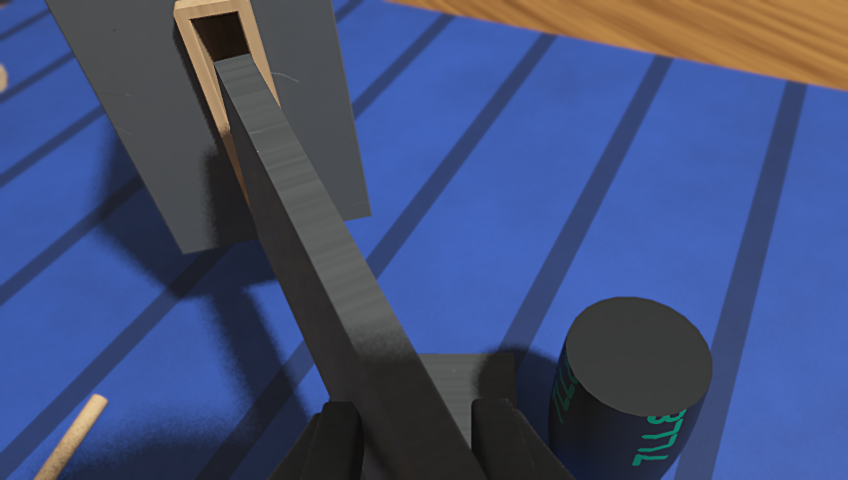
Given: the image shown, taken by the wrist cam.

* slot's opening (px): [252, 129]
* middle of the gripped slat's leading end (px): [254, 159]
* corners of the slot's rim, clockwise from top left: [189, 20], [237, 12], [298, 211], [263, 218]
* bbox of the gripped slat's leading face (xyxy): [212, 52, 285, 238]
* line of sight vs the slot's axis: 35°
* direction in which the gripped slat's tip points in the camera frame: [-0.46, -0.72, 0.52]
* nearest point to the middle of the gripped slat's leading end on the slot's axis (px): [253, 155]
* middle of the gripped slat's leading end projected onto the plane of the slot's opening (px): [253, 133]

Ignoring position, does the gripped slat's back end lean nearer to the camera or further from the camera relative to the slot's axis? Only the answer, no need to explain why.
further

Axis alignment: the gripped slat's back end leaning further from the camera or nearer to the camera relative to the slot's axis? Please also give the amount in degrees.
4° further

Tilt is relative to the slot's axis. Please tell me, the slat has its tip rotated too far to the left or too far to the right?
Too far to the left.

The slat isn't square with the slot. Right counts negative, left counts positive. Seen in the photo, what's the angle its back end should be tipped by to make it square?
16°

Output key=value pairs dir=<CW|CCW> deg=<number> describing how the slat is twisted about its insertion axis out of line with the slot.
dir=CW deg=5

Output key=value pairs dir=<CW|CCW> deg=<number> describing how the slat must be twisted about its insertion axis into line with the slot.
dir=CCW deg=5
